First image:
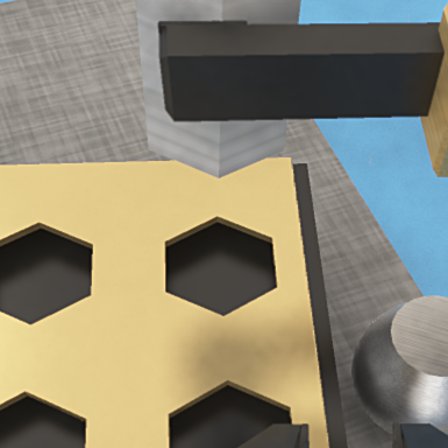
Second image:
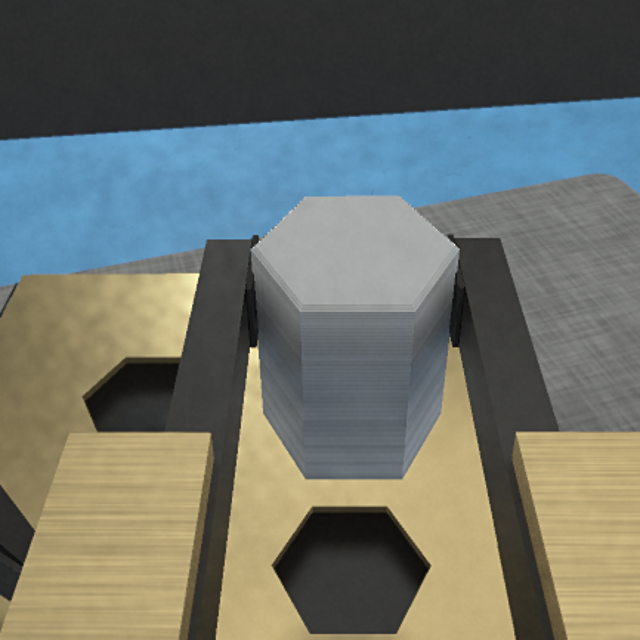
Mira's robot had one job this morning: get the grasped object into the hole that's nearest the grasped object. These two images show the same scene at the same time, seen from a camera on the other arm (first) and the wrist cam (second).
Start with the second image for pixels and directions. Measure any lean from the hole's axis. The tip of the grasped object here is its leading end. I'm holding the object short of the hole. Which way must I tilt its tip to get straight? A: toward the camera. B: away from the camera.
A
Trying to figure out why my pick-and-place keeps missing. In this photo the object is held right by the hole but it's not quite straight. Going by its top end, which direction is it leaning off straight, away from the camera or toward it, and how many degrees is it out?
Toward the camera, 2.6°
